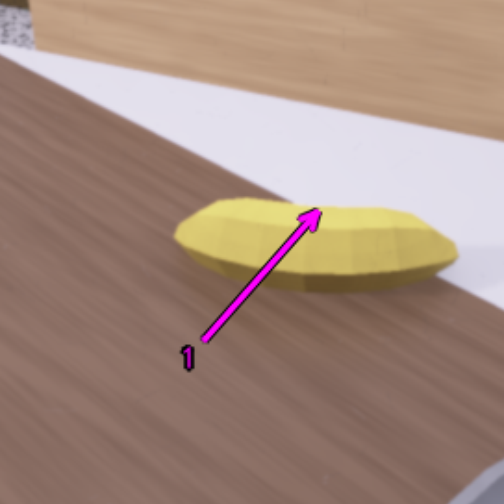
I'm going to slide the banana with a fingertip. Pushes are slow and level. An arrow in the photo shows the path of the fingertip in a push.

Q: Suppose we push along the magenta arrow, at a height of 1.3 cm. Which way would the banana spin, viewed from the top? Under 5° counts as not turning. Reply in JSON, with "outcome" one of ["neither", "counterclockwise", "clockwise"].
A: {"outcome": "clockwise"}
